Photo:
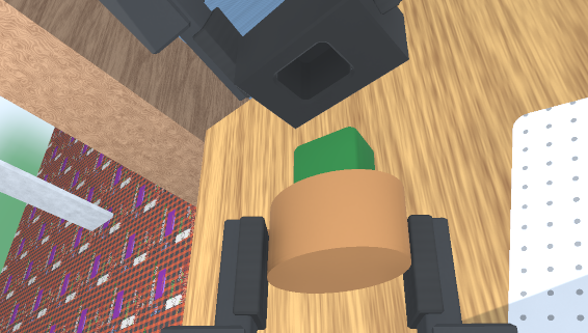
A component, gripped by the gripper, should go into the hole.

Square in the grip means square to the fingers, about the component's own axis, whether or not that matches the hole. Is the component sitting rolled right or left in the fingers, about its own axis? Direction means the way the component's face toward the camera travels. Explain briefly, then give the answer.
Across its leading end, its midline runs from (306,160) to (364,138)
Square in the fingers, that would run from (300,150) to (367,149)
So it's rolled about 30° left
So: Left
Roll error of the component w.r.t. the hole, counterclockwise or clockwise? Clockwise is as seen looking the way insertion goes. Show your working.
Across its leading end, its midline runs from (306,160) to (364,138)
Matched to the hole, that would run from (309,163) to (360,135)
So it's rolled about 10° clockwise
So: Clockwise
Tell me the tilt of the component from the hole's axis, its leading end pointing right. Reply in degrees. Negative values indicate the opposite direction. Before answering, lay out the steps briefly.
Leading end at (334,149)
30 mm back along its center line: (335,243)
If it were straight, that would be at (336,243)
The difference has a component of 0.3 px left
At about 3.85 px/mm, that's 0.3 / 3.85 = 0.1 mm
Its back end leans asin(0.1 / 30) = 0° that way
So: 0
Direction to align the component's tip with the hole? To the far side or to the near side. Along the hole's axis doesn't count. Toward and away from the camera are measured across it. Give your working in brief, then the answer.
Leading end at (334,149), hole at (313,75)
Gap along the axis ≈ 25.2 mm
Pushed straight in, it lands at (332,84)
Its miss has a component of 9.6 px to the far side
Scale that way ≈ 2.49 px/mm
Offset = 9.6 / 2.49 = 3.9 mm
So: Near side
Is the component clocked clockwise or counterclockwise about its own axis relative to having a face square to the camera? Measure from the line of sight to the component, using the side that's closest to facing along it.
Counterclockwise
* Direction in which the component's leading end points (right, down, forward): [-0.01, -0.90, 0.43]
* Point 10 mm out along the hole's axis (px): (313,100)
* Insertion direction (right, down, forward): [-0.01, -0.91, 0.43]
